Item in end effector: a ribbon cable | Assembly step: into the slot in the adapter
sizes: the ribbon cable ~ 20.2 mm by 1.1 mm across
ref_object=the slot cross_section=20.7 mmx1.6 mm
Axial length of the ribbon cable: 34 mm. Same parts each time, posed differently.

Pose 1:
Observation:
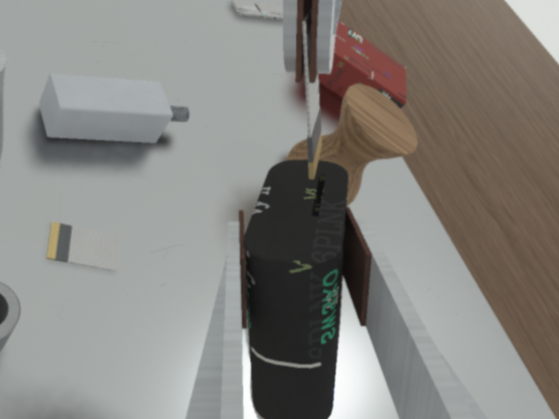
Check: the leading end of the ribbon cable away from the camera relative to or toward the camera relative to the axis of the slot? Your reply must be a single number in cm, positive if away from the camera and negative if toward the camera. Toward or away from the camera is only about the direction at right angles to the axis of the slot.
-0.2

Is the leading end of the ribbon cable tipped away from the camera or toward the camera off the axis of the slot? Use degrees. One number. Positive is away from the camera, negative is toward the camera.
-3
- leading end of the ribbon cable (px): [315, 160]

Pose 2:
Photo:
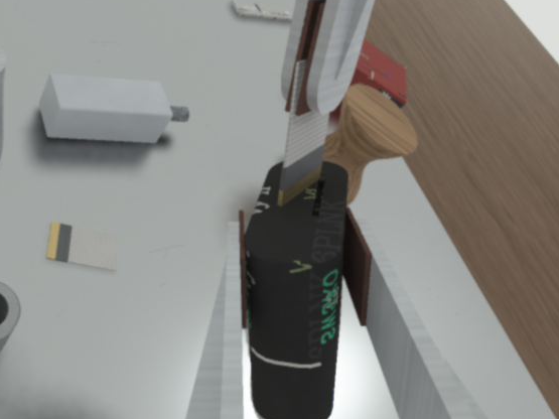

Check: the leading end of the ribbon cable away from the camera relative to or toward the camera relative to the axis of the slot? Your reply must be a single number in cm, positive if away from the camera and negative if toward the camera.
-0.1

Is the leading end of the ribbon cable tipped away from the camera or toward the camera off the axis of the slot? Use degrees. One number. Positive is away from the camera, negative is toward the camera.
-3
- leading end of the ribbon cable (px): [299, 191]

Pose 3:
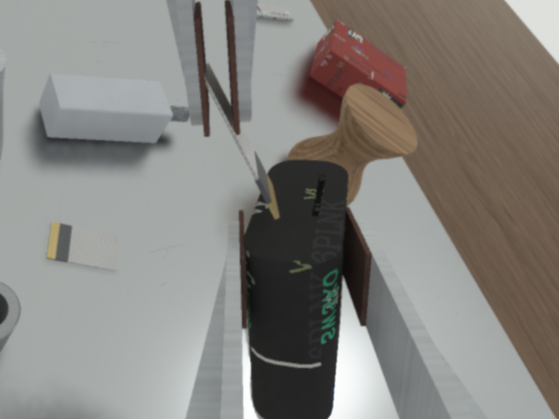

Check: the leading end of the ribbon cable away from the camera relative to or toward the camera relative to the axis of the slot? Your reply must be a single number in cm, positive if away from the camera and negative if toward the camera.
-1.1

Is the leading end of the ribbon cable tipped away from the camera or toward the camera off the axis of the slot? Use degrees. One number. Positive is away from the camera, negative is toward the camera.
-5
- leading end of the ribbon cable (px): [273, 200]

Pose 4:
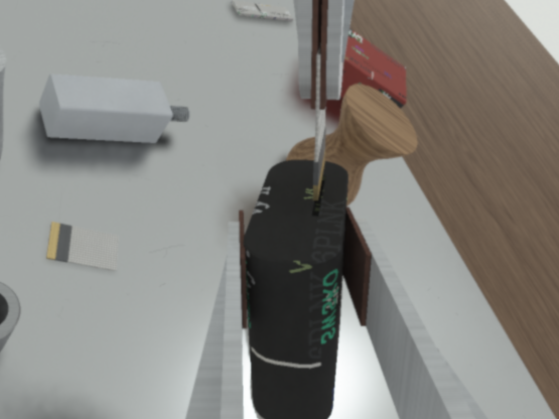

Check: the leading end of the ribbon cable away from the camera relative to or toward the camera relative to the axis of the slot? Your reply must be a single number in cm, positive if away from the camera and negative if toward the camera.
0.0

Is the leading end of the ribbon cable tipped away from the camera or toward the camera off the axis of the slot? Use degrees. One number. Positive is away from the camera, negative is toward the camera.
0
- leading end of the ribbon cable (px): [319, 180]

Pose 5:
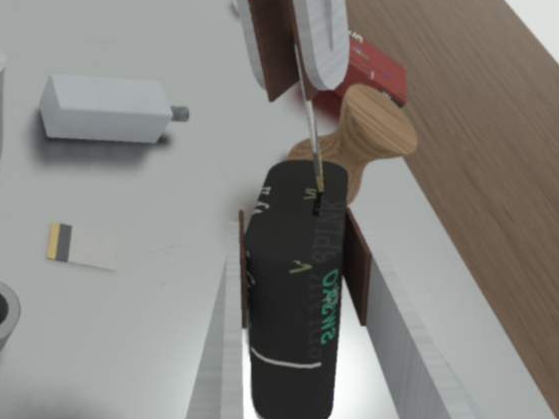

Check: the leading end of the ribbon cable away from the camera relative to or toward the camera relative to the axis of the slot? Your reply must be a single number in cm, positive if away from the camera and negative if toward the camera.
0.0

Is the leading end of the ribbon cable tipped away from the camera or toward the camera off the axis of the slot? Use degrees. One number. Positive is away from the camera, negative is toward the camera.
-1
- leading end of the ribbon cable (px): [319, 172]
